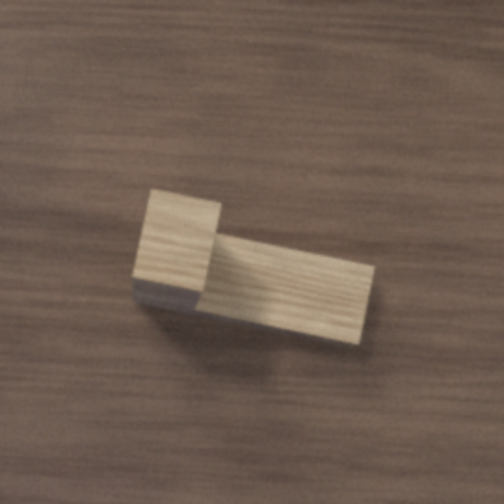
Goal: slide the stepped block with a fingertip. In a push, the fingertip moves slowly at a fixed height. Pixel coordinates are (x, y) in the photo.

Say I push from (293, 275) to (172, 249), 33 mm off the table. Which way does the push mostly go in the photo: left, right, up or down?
left

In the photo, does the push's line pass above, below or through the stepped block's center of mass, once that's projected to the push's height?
Through it

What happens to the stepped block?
It slides along with almost no turn.
